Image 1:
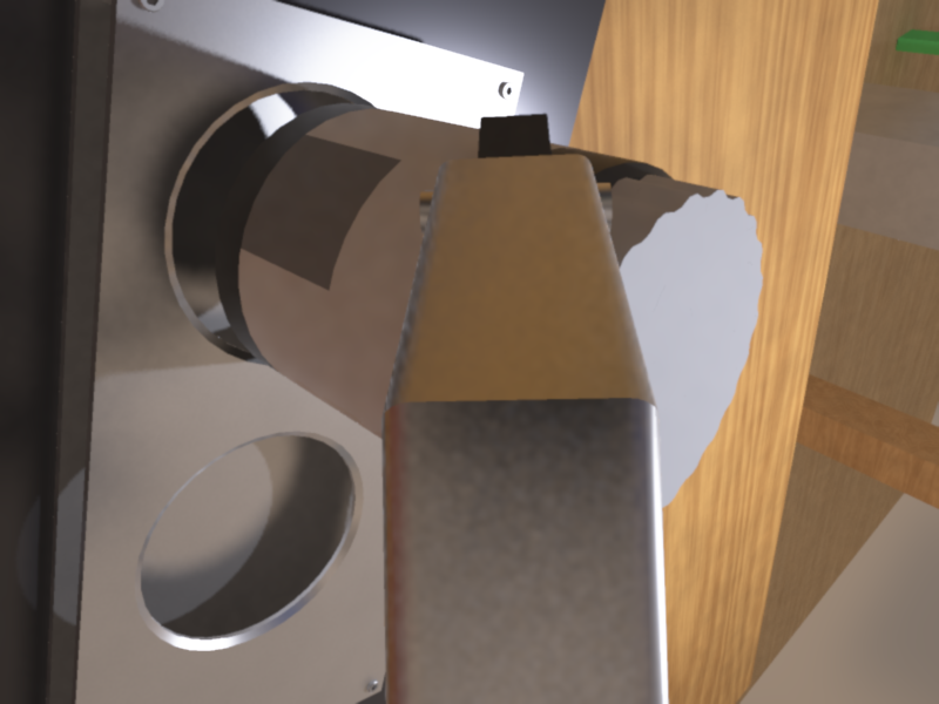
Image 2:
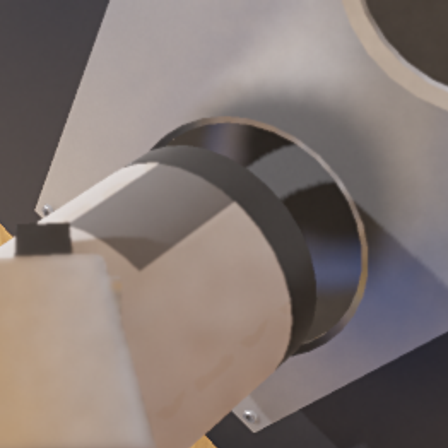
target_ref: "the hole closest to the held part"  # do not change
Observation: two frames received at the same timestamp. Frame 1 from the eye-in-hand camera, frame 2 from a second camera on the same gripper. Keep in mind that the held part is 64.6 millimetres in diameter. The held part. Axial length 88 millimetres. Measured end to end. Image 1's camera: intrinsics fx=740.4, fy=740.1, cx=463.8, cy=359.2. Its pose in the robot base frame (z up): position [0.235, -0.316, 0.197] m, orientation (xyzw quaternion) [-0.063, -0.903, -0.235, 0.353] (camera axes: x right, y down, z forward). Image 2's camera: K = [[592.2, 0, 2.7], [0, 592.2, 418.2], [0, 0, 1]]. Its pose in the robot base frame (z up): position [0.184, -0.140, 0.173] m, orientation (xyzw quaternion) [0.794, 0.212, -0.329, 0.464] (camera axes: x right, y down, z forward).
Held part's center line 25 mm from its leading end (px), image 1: (408, 275)
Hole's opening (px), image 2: (231, 250)
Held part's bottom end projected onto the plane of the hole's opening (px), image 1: (314, 234)
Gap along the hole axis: 10.6 mm
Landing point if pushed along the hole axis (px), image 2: (226, 245)
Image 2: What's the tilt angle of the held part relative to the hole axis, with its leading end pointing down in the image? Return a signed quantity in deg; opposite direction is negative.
2
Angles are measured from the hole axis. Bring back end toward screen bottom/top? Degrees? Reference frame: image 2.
Toward screen bottom, 2°
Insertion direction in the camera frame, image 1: [-0.67, -0.38, 0.64]
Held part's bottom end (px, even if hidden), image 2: (203, 265)
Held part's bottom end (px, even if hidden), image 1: (338, 246)
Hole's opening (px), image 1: (308, 233)
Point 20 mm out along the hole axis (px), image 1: (355, 257)
